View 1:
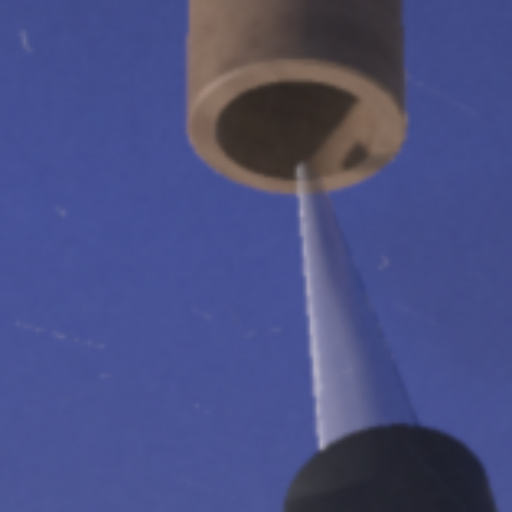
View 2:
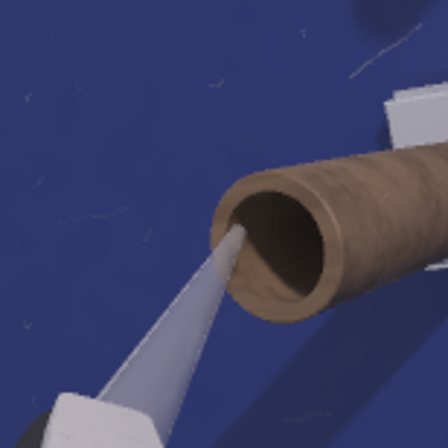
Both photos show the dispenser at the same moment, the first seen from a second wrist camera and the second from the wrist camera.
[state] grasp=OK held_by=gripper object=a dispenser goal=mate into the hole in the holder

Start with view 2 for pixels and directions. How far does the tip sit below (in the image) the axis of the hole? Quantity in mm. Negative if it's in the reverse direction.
-3.9

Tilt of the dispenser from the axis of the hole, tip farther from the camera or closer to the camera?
farther

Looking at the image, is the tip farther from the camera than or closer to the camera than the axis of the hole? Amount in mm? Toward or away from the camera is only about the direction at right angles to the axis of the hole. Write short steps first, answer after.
View 2: tip at (239, 231), hole at (273, 248)
View 1: tip at (307, 170), hole at (297, 132)
Let g be the gap along the axis, d the offset away from view 2's camera, and s the offset downward in view 2
s ≈ -3.9 mm
In view 2 it looks 4.0 mm out along the axis: 0.55 g + 0.84 d + 0.02 s = 4.0
In view 1 it looks 3.9 mm out along the axis: 0.81 g + 0.38 d - 0.45 s = 3.9
Solving: g = 0.5 mm, d = 4.5 mm
So: 4.5 mm farther
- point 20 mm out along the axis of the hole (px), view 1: (299, 298)
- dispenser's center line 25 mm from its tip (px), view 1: (339, 305)
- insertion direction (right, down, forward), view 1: [-0.03, -0.92, 0.38]
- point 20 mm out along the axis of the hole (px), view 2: (193, 273)
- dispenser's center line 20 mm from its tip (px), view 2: (199, 300)
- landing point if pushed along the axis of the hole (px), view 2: (241, 230)
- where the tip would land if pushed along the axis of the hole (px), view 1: (307, 165)

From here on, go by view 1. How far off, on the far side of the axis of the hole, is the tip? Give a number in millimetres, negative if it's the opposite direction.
5.9

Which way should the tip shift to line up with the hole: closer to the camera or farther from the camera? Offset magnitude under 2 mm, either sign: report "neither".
closer

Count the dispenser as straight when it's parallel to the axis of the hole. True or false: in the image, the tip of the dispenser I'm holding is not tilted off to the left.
False

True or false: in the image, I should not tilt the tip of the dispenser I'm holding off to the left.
True
